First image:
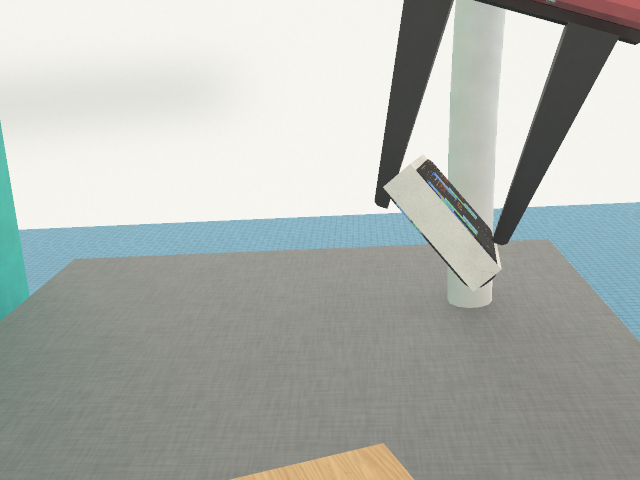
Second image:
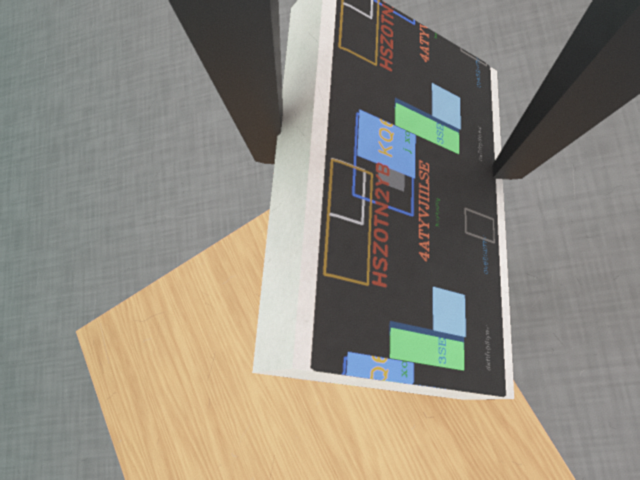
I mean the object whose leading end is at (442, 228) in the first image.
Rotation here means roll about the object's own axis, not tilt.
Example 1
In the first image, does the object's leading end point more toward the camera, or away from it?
toward
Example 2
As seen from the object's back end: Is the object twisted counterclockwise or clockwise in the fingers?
counterclockwise
